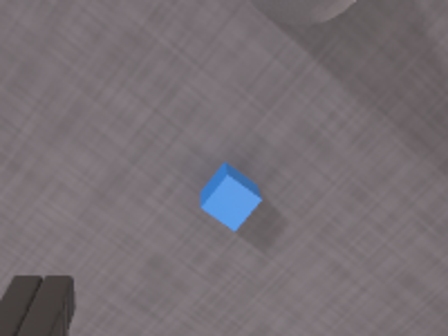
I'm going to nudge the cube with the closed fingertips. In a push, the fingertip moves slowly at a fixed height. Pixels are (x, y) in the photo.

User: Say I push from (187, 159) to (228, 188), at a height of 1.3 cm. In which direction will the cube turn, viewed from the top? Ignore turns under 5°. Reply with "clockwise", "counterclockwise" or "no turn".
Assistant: clockwise
